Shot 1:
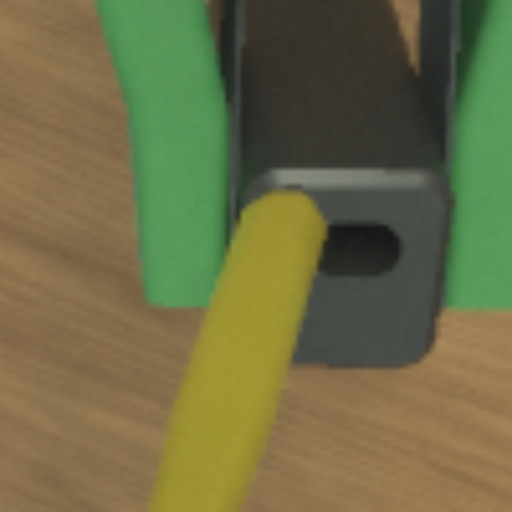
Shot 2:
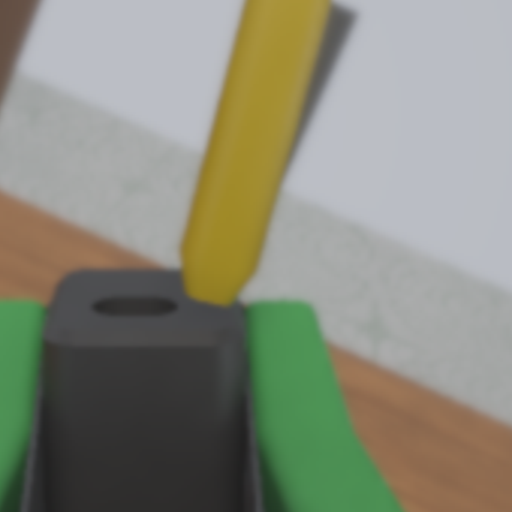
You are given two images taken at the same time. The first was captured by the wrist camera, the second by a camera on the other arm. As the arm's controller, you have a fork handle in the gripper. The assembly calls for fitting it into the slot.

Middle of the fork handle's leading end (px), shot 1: [288, 206]
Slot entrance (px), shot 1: [356, 250]
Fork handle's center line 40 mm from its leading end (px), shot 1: [214, 442]
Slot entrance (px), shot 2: [134, 306]
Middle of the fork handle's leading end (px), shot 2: [208, 296]
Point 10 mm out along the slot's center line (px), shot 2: [134, 217]
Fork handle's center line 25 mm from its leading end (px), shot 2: [271, 61]
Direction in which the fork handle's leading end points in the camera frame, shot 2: [-0.24, 0.96, 0.17]
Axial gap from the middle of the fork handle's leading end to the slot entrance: 3 mm
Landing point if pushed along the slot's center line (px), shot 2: [208, 328]
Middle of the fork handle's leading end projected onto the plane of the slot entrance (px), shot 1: [285, 188]

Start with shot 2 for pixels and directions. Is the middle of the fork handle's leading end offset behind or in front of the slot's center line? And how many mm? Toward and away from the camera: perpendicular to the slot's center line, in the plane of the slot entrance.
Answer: In front, 7 mm

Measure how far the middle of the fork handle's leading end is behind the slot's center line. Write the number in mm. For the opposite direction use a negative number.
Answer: -7

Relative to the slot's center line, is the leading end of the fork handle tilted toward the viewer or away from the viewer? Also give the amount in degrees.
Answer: Away, 1 degree

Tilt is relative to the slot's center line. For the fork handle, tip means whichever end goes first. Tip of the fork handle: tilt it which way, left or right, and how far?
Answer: 14° to the right

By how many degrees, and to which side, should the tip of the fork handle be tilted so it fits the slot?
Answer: 14° to the right

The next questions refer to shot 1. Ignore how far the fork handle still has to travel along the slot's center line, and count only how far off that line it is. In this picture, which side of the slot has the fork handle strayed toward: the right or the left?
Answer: It has strayed toward the left.

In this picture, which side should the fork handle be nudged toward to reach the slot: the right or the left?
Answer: It should be nudged toward the right.
